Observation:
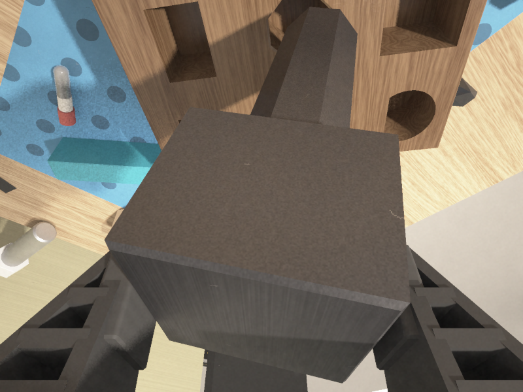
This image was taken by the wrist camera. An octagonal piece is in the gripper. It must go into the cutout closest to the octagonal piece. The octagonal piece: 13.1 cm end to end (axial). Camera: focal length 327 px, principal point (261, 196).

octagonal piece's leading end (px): (319, 45)
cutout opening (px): (300, 29)
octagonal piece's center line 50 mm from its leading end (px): (304, 105)
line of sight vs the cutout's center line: 21°
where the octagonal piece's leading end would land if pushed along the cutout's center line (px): (314, 25)
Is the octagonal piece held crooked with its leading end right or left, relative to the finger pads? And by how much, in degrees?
right, 13°
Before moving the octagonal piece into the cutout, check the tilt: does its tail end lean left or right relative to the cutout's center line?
left
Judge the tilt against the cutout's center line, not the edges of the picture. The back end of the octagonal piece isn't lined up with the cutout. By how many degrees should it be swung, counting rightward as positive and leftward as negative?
+13°
